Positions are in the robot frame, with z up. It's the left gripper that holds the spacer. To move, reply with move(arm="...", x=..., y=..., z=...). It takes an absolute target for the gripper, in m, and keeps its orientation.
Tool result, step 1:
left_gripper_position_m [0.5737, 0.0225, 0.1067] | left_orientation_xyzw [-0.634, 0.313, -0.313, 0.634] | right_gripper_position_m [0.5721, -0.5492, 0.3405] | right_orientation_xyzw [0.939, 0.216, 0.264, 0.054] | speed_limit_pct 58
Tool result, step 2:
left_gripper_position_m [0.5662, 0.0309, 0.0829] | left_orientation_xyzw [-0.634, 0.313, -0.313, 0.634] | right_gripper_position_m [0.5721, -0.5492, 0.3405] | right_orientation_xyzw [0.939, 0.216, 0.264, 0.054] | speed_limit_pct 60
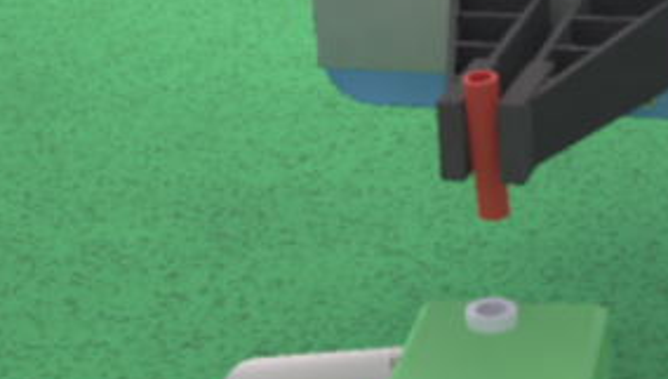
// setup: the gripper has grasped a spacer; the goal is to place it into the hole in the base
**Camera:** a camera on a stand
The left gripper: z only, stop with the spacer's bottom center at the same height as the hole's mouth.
move(arm="left", x=0.5662, y=0.0309, z=0.0617)
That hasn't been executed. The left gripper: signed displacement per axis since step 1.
[-0.0075, 0.0084, -0.0238]
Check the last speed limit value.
60%
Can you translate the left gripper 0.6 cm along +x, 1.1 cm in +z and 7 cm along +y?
move(arm="left", x=0.5722, y=0.1009, z=0.0939)
